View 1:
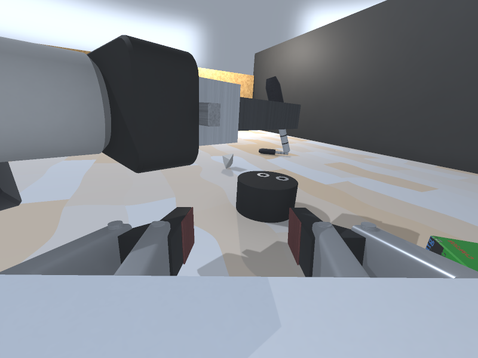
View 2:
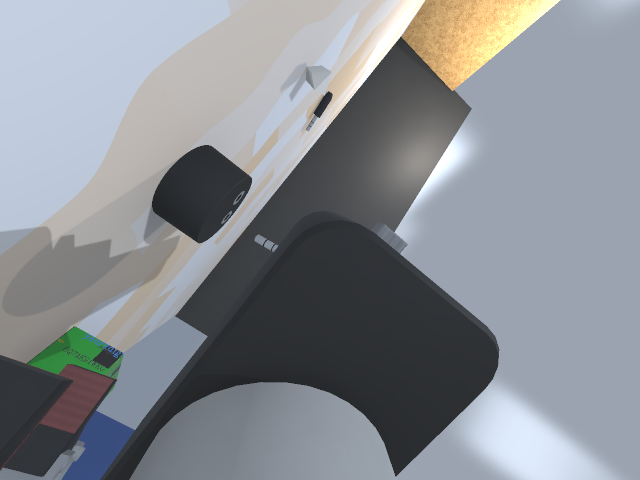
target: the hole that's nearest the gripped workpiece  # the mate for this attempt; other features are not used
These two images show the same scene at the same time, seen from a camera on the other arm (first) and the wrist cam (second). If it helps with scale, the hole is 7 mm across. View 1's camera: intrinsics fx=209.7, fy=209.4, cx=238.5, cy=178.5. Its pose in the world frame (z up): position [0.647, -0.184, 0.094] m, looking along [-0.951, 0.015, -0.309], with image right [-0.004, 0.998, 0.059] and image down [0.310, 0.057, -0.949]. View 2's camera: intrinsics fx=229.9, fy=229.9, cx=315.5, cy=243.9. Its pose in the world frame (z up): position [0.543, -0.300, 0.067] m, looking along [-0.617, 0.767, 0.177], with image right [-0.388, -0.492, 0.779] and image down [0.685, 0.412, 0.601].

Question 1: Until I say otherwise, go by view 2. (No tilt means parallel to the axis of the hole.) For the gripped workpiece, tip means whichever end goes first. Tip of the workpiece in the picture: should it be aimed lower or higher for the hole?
higher
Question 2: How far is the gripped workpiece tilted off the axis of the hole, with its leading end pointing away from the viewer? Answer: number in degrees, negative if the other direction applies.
+20
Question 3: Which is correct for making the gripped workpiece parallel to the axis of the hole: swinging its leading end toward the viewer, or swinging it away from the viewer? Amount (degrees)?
20 degrees toward
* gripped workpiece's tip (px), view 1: (287, 151)
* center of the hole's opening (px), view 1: (282, 178)
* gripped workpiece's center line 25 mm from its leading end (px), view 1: (281, 126)
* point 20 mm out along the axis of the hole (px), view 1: (284, 159)
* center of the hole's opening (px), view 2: (226, 217)
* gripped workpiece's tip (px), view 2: (256, 237)
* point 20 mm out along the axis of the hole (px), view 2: (248, 233)
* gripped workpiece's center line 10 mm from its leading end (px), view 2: (266, 243)
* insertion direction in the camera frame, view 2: [-0.78, -0.60, -0.18]
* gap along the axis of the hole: 26.7 mm
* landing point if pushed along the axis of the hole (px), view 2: (228, 216)
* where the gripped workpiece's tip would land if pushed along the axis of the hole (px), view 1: (283, 177)
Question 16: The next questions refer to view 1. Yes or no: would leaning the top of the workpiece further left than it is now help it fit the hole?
no
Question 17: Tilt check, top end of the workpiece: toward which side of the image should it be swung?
Right
